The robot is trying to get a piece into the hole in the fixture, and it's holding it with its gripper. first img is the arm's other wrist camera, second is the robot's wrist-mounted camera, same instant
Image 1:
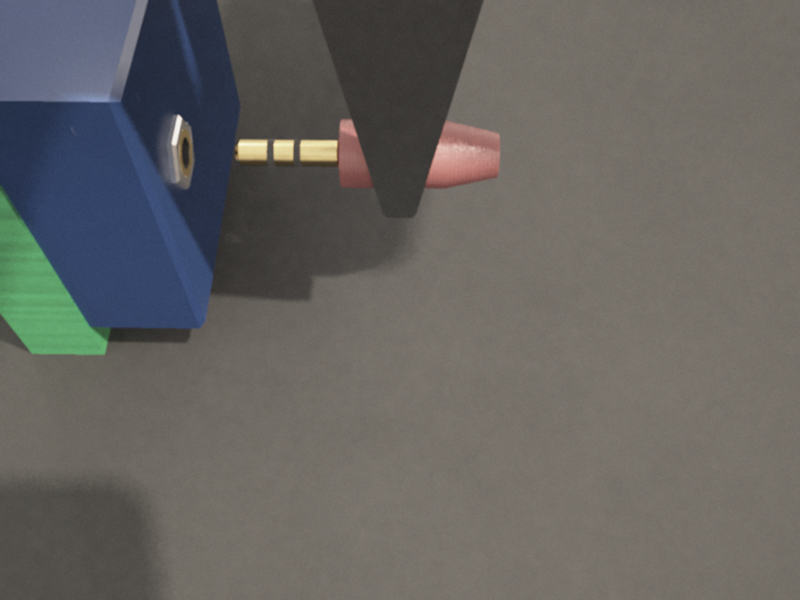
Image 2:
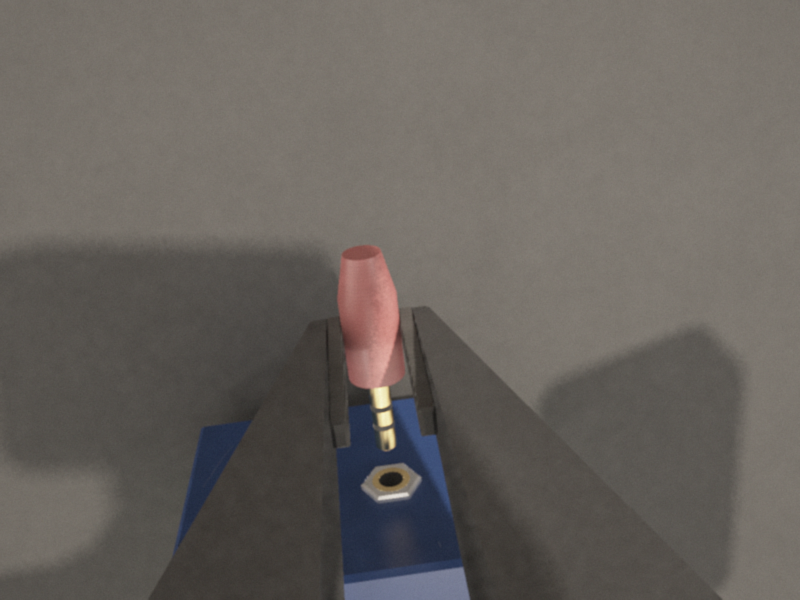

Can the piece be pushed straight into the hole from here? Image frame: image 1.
Yes. It's lined up and straight, so slide it straight in.
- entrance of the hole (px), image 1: [185, 153]
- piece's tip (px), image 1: [237, 152]
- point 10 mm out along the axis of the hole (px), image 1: [260, 153]
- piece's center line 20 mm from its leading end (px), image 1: [386, 154]
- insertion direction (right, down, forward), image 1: [-1.00, -0.01, 0.01]
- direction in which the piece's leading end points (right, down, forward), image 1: [-1.00, -0.01, 0.01]
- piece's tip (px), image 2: [386, 446]
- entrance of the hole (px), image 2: [391, 479]
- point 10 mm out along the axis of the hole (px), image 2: [384, 430]
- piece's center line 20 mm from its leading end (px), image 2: [372, 340]
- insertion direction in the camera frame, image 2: [0.10, 0.90, 0.43]
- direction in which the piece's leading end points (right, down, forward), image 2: [0.10, 0.90, 0.43]
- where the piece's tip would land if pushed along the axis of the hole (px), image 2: [391, 480]
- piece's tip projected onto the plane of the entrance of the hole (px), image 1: [185, 151]
